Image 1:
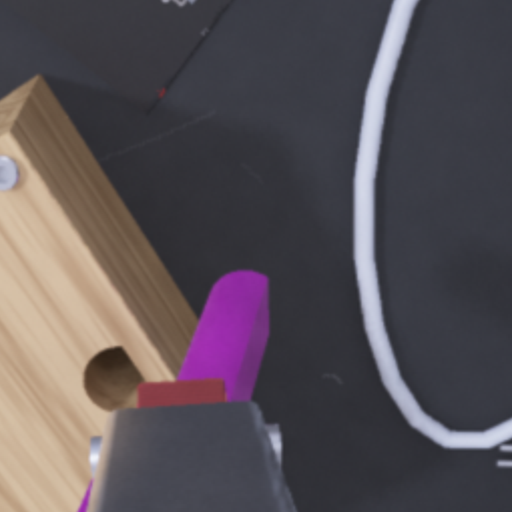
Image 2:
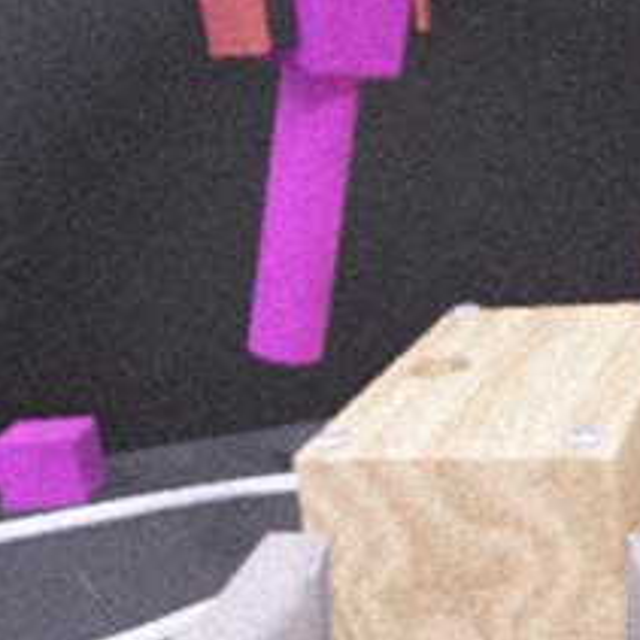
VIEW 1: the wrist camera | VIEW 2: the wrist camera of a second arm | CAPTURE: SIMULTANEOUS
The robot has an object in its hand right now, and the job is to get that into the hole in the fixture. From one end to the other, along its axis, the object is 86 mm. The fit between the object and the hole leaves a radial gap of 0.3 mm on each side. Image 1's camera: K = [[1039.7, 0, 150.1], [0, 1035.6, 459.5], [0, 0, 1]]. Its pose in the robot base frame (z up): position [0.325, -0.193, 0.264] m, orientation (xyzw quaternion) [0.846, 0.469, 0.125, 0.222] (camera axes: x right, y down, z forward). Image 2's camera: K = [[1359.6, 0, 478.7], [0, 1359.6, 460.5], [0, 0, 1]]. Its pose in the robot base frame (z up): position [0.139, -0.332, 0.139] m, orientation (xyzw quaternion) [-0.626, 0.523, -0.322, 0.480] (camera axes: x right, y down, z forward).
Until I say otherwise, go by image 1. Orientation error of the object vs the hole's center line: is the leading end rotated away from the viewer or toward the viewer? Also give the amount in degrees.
Toward, 8°
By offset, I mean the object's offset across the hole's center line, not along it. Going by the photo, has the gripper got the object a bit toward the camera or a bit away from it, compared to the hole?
A bit toward the camera, 17.0 mm.
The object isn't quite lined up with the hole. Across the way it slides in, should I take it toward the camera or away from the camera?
away
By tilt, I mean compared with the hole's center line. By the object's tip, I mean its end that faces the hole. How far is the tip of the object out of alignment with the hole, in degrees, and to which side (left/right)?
14 degrees, right
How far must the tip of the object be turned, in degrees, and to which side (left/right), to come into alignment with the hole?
14 degrees, left
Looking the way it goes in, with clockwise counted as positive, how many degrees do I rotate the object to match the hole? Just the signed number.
-28
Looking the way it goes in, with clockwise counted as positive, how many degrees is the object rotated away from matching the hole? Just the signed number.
+28
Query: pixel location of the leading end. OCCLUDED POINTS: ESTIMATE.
[247, 302]
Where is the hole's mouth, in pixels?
[120, 380]
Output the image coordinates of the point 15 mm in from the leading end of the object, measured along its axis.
[234, 342]
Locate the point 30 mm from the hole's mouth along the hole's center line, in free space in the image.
[116, 448]
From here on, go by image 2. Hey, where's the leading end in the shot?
[285, 353]
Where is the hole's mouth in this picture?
[434, 367]
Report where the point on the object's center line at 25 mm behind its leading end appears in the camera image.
[299, 239]
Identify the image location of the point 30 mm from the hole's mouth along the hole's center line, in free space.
[418, 224]
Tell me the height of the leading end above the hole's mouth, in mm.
4.7 mm
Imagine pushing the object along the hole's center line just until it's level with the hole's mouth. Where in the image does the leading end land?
[288, 374]
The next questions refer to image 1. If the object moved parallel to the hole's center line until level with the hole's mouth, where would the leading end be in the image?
[245, 294]
